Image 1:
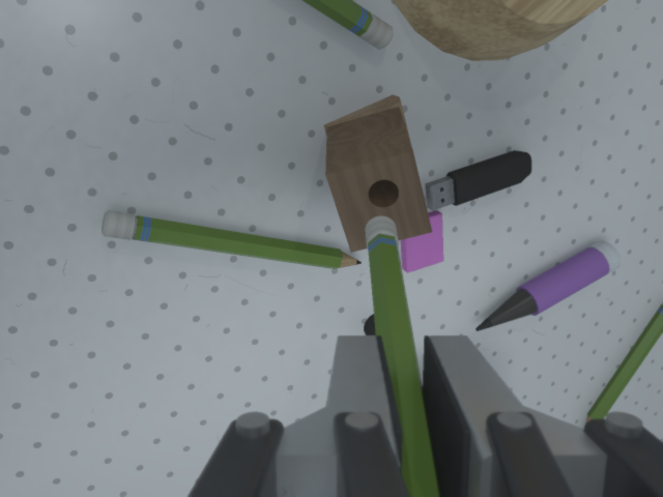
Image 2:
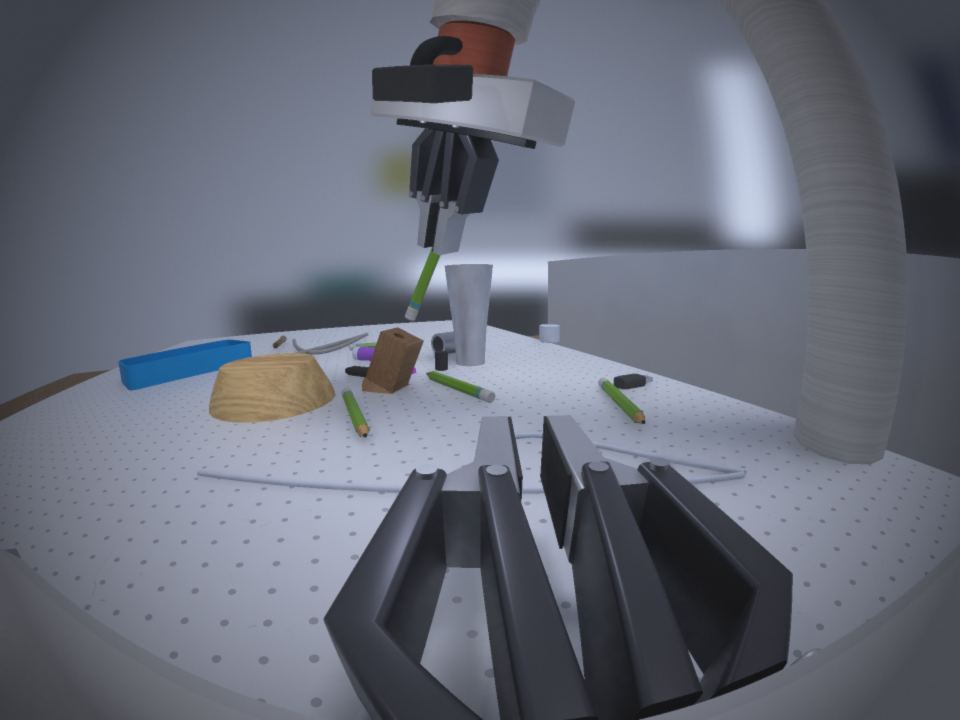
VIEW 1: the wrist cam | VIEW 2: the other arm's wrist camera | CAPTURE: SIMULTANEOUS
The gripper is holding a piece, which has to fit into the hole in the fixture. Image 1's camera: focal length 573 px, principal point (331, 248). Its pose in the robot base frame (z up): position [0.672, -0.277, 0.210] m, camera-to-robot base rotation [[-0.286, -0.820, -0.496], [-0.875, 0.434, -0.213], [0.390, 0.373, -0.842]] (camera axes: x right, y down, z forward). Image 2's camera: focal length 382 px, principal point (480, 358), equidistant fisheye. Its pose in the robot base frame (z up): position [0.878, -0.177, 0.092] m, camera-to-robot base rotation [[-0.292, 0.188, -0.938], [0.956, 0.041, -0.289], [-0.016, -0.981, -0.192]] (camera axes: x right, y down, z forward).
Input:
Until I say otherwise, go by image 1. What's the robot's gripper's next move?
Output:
Move the piece 2.6 mm to the right and 2.9 mm toward the viewer. Then guide it straight in.

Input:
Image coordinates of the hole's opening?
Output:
(383, 193)

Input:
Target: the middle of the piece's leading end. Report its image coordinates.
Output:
(380, 227)

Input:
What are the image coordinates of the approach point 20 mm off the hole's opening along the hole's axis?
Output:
(388, 222)

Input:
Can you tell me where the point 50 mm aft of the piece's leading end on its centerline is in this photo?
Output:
(395, 336)

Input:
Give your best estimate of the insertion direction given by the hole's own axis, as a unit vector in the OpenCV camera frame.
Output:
[0.00, -0.52, 0.85]

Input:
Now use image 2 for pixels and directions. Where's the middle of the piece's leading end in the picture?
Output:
(409, 318)

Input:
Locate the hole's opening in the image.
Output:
(399, 335)

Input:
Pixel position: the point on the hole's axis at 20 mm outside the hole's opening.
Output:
(406, 314)

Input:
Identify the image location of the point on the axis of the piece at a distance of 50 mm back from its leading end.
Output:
(430, 265)

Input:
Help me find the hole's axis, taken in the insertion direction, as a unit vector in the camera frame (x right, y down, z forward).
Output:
[-0.38, 0.88, 0.29]

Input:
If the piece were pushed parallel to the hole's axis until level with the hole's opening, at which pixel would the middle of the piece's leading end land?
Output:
(403, 336)

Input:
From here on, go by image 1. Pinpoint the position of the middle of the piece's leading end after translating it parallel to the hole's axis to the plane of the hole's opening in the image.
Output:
(376, 202)
